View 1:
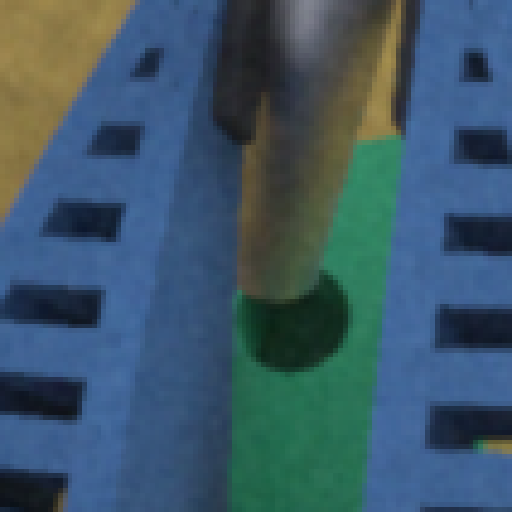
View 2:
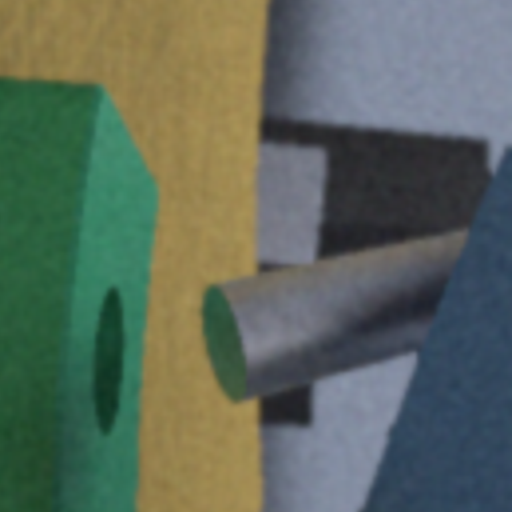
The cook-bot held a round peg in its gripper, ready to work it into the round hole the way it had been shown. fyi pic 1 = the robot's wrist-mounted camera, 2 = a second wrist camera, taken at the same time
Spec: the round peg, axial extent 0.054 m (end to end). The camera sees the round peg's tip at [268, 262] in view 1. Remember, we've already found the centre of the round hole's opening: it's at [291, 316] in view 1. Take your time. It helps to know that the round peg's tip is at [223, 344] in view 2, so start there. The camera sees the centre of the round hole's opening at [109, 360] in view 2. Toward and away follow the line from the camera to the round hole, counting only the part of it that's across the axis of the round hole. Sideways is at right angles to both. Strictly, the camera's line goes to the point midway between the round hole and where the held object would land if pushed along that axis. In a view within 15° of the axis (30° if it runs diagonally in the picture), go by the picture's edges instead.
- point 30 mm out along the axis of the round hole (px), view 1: [222, 185]
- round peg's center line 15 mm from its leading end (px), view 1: [298, 141]
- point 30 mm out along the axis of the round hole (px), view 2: [467, 384]
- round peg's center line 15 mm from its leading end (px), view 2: [378, 305]
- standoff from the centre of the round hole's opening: 9.5 mm
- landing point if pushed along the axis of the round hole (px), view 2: [111, 336]
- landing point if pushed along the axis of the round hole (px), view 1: [287, 299]

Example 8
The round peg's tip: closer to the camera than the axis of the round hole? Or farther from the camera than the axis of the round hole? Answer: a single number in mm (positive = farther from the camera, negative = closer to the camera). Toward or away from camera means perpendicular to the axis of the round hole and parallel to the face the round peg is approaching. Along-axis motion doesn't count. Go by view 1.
1.9

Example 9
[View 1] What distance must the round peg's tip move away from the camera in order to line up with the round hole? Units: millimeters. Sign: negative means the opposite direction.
-1.9

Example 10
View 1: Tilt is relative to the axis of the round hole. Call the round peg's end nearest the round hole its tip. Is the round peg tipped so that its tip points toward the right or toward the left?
Its tip points toward the left.

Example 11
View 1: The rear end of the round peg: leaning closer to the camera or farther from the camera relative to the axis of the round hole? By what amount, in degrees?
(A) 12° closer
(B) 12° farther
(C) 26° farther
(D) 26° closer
B
